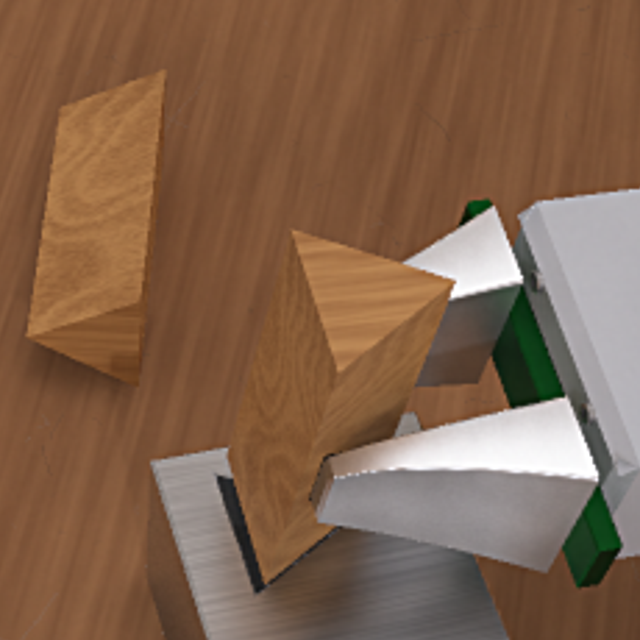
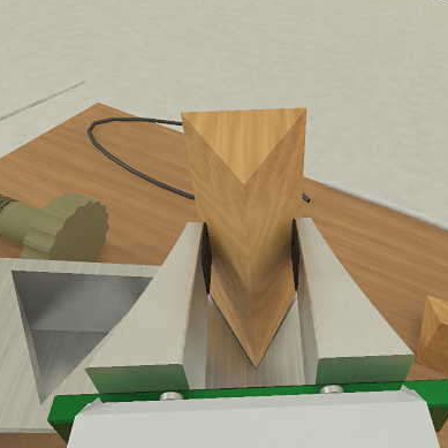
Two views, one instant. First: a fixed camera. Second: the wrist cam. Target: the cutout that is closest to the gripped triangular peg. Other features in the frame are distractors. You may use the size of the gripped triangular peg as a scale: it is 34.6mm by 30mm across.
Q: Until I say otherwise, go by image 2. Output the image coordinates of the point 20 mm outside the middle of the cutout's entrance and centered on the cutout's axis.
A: (259, 285)

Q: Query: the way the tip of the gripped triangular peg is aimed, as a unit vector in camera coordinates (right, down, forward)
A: [0.03, 0.77, 0.64]

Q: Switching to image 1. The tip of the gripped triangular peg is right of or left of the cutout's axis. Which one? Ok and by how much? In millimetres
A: right, 1.7 mm

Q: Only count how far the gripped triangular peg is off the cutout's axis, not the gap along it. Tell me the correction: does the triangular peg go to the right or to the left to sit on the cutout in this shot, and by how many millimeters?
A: To the left, 1.7 millimeters

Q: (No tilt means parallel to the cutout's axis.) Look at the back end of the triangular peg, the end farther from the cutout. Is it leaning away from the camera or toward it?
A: Toward it

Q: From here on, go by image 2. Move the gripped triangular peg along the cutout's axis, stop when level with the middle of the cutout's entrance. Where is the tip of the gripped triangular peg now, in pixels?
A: (253, 321)

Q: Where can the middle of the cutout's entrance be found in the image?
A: (253, 317)

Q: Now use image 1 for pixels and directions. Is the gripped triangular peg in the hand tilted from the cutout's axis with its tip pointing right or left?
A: left

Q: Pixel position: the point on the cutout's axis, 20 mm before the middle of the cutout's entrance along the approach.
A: (283, 470)

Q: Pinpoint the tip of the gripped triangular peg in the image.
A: (286, 513)

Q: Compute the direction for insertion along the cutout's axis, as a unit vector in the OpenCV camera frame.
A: [-0.02, 0.60, 0.80]

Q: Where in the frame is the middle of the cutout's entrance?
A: (278, 523)

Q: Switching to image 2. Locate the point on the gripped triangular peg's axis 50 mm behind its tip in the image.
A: (249, 230)

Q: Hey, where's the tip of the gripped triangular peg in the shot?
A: (254, 316)

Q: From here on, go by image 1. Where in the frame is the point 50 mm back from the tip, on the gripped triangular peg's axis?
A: (326, 396)

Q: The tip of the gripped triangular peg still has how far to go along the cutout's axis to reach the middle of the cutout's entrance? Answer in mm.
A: 3.6 mm

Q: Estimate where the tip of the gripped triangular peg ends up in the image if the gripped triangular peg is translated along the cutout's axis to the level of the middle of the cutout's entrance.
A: (285, 522)

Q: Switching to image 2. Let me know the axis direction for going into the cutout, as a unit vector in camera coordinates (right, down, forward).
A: [-0.12, 0.80, 0.58]
